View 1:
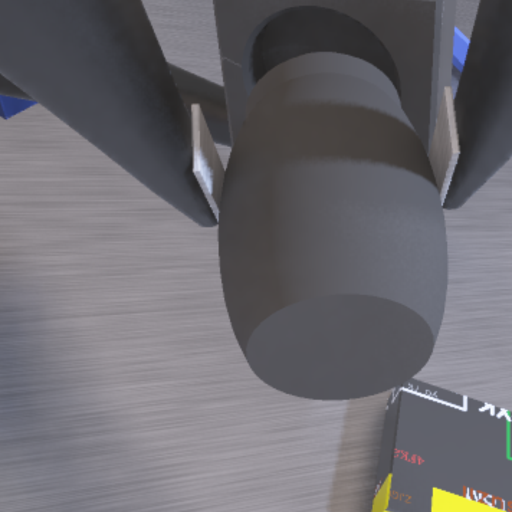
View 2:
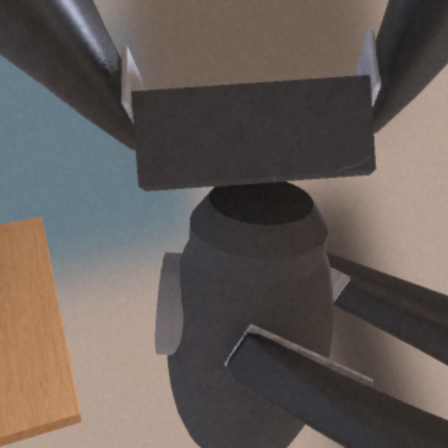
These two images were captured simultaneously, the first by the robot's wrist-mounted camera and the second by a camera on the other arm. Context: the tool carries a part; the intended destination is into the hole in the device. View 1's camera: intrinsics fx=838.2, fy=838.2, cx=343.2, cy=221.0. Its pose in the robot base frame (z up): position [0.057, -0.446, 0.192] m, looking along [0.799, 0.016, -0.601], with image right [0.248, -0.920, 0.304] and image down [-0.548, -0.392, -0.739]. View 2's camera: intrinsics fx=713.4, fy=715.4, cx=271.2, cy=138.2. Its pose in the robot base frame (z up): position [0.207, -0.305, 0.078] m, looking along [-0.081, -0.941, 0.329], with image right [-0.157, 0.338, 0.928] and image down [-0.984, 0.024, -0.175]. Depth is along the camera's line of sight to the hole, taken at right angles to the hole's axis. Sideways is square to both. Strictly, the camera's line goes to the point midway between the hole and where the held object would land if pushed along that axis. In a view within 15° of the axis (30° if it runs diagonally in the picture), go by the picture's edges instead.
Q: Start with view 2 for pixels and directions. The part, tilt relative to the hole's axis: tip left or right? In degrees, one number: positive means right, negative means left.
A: 8
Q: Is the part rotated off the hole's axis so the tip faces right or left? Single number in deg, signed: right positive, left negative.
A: 8
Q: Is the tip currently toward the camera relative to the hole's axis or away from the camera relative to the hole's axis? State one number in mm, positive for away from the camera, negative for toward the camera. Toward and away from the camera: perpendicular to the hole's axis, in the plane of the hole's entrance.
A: 2.1
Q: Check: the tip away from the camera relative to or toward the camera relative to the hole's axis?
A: Away
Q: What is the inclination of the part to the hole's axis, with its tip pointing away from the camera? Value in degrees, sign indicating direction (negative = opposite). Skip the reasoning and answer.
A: -19
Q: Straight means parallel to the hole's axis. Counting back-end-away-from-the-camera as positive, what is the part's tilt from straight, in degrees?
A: 19 degrees
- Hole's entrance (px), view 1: x=319, y=83
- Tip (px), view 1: x=322, y=98
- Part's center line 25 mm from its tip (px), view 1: x=329, y=201
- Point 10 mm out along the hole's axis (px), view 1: x=302, y=112
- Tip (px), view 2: x=261, y=199
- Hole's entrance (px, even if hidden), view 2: x=257, y=172
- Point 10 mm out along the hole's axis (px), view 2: x=261, y=225
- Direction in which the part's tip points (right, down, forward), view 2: [0.09, -0.92, -0.37]
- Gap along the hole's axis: 5.4 mm
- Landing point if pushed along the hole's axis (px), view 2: x=259, y=171
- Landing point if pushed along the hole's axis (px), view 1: x=330, y=83
